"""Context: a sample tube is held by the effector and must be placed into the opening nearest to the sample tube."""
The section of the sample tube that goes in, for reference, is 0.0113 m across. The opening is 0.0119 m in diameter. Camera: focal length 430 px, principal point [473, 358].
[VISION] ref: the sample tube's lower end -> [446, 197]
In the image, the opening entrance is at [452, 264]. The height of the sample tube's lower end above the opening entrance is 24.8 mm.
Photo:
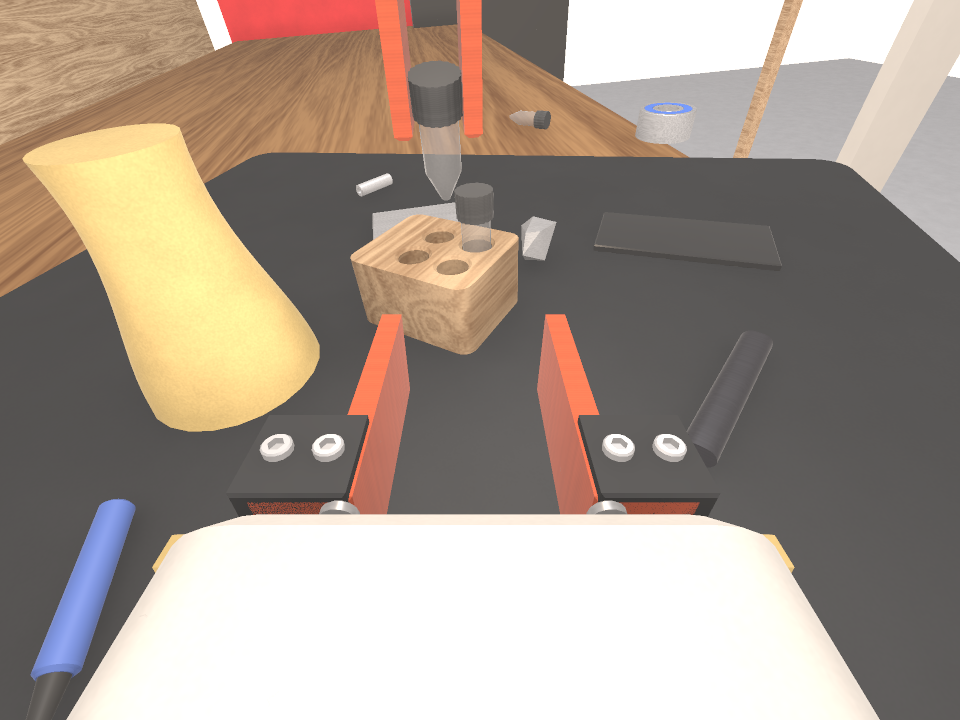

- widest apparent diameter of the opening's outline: 32 px
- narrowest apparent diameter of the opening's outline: 16 px
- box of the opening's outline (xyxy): [436, 256, 468, 273]
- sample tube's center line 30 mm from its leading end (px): [436, 103]
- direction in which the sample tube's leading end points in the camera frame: [0.03, 0.53, 0.84]
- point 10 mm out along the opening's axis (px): [449, 239]
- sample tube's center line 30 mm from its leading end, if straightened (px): [435, 92]
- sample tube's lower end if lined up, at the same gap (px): [445, 197]
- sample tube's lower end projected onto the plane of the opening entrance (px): [452, 264]
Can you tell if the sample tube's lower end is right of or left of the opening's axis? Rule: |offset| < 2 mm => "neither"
neither
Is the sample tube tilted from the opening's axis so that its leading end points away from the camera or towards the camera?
away
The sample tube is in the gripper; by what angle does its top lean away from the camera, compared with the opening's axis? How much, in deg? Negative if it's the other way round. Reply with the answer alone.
-16
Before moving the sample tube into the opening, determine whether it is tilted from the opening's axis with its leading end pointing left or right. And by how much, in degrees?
0°
